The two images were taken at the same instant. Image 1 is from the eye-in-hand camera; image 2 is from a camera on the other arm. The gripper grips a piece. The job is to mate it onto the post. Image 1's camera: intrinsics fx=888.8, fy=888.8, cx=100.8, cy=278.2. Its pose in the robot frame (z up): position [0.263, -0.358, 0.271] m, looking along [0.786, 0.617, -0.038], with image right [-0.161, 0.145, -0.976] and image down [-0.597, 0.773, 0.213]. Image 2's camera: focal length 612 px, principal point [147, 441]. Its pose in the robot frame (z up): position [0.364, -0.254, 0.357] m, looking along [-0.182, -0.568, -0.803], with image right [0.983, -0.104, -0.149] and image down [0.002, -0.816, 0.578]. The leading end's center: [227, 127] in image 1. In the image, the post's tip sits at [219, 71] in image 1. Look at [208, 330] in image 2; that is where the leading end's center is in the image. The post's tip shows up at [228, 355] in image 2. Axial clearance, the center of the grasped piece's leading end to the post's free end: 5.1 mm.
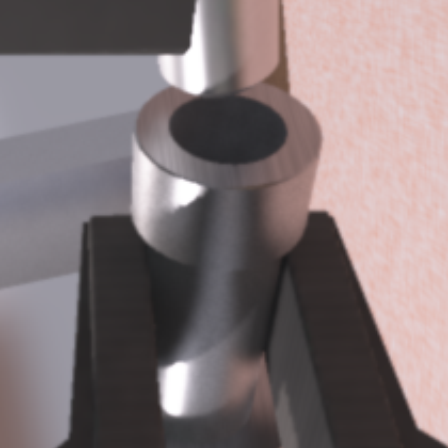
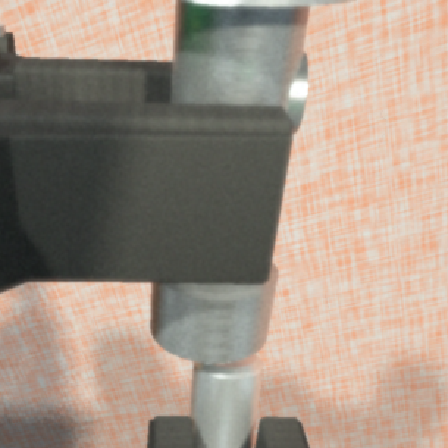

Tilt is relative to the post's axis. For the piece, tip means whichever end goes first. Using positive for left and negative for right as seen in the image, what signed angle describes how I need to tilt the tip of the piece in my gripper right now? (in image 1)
8°
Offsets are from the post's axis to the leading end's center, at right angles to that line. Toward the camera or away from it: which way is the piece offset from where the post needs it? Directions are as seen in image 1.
Toward
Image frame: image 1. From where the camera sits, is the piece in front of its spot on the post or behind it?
in front
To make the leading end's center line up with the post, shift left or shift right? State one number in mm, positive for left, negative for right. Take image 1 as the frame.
0.6
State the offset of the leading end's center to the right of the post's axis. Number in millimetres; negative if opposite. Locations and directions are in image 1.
0.6
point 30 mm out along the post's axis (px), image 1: [230, 252]
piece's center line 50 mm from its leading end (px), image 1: [197, 385]
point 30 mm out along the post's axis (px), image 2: [244, 193]
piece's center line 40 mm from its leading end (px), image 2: [232, 96]
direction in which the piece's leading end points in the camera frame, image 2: [-0.02, 0.74, 0.68]
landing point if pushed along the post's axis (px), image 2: [206, 354]
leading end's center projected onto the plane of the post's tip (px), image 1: [225, 91]
